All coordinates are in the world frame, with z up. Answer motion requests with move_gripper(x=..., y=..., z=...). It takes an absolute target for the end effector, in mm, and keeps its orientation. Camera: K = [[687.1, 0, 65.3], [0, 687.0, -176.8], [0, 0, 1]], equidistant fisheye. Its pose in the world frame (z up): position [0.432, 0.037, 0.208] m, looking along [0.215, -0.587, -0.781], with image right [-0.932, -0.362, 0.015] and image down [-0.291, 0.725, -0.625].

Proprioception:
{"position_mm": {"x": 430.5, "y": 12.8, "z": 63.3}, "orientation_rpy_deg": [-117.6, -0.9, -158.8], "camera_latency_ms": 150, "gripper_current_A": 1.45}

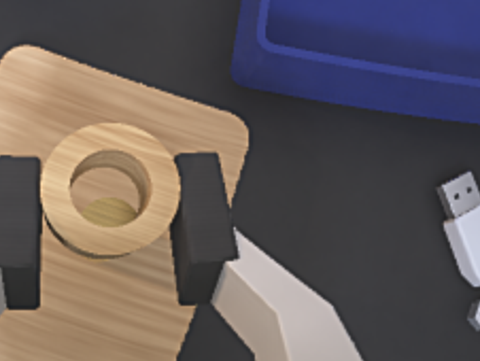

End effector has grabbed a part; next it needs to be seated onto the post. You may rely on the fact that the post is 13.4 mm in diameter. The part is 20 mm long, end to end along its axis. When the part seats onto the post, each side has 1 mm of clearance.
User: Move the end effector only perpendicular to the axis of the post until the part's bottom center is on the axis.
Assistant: move_gripper(x=427.3, y=17.3, z=63.3)

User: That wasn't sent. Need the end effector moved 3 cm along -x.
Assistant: move_gripper(x=400.5, y=12.8, z=63.3)
